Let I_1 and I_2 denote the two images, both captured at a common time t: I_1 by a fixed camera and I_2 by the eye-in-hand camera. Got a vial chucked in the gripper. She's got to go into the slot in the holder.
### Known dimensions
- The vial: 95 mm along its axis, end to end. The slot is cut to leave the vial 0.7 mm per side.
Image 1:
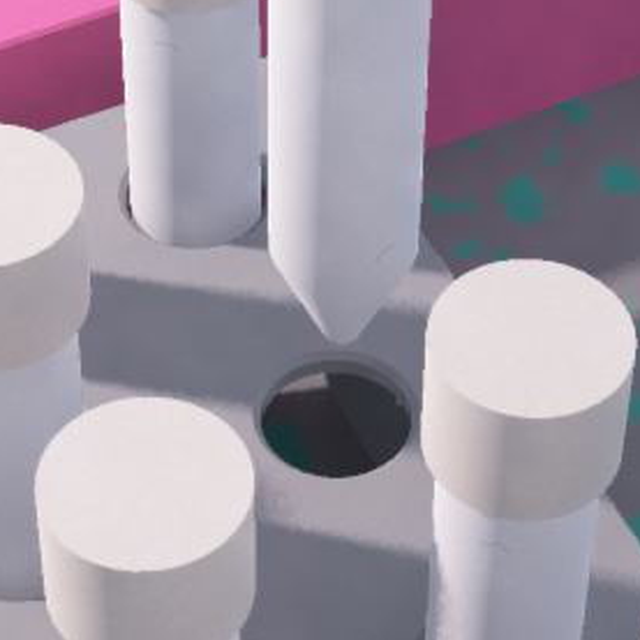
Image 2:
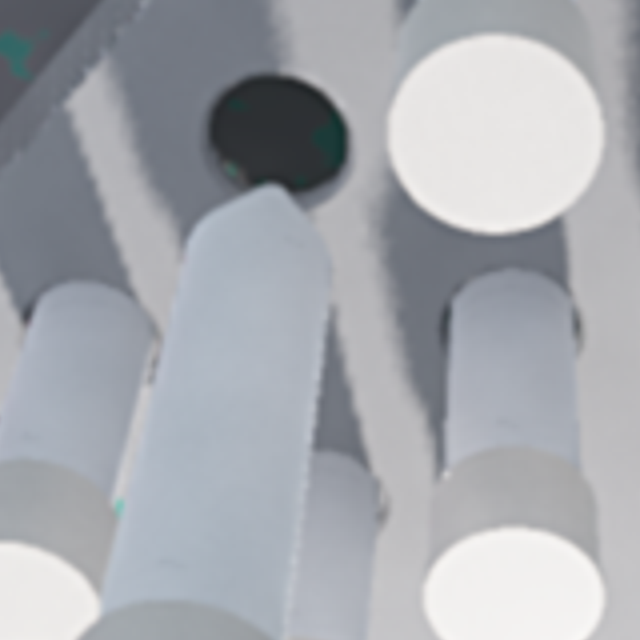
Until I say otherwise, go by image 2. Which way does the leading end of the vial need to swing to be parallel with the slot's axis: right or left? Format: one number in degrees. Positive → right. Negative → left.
0
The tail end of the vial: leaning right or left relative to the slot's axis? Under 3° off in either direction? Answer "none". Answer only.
none
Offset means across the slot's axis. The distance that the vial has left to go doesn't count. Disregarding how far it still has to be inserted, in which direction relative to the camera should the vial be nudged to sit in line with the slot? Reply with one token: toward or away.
away
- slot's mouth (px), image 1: (336, 413)
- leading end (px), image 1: (341, 330)
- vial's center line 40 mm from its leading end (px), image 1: (347, 62)
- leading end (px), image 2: (271, 201)
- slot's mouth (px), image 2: (278, 143)
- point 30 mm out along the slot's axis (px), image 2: (253, 275)
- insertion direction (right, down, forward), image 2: [0.00, -0.65, 0.76]
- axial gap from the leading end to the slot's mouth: 15 mm
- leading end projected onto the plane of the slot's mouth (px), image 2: (283, 138)
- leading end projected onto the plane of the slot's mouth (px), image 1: (339, 418)
